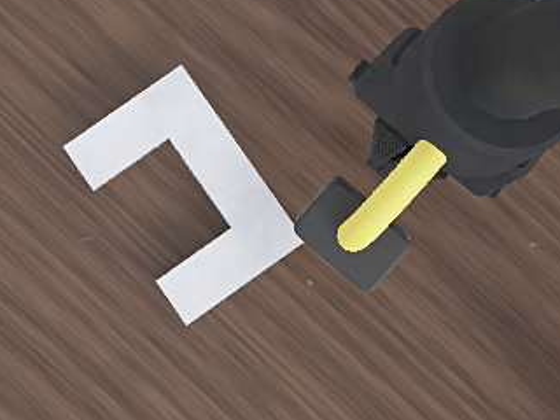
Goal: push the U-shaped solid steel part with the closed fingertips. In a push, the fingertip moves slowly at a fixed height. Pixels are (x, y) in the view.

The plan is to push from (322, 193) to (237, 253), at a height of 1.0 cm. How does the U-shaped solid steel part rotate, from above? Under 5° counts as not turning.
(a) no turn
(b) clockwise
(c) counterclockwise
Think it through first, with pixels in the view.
In the view, it goes mostly left.
The center of mass is at (194, 186).
The push's line passes below the center of mass.
Pushing left, below the center of mass, turns it clockwise.
Answer: b
